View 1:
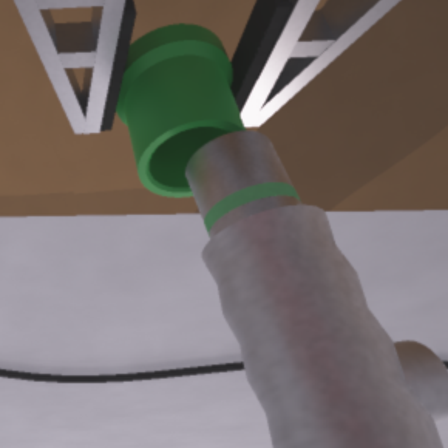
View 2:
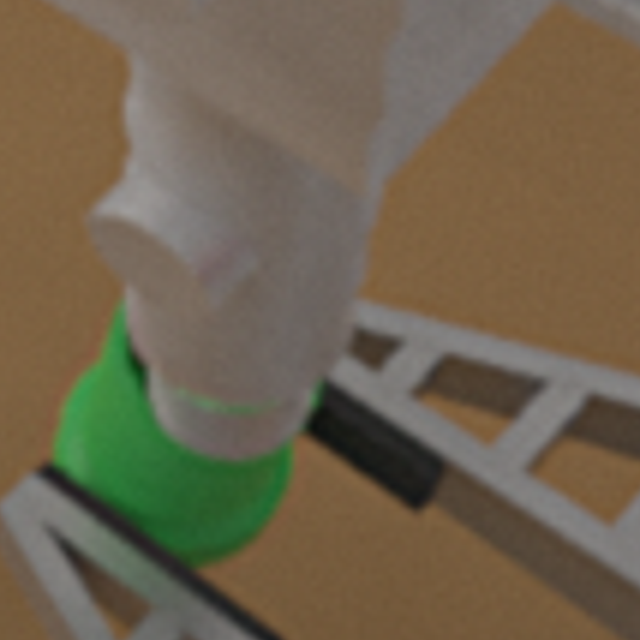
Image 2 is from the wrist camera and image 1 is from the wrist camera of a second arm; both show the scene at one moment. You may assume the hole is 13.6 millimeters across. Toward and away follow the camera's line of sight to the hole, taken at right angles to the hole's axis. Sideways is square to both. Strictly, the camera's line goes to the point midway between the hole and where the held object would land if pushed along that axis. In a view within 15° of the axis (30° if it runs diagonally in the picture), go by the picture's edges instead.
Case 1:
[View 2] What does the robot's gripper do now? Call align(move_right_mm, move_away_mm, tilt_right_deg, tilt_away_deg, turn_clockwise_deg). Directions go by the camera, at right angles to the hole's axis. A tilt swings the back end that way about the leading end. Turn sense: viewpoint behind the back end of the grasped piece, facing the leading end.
align(-2.2, 4.3, 8, 5, 0)
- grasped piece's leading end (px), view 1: (226, 157)
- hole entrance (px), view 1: (193, 161)
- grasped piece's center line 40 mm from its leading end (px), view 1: (343, 422)
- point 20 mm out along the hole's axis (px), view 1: (224, 264)
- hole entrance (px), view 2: (215, 352)
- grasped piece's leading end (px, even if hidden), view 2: (229, 390)
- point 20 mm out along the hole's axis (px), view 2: (270, 228)
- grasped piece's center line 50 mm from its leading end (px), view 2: (267, 35)
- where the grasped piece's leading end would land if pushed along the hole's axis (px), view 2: (222, 405)
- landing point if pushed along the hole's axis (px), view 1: (221, 145)
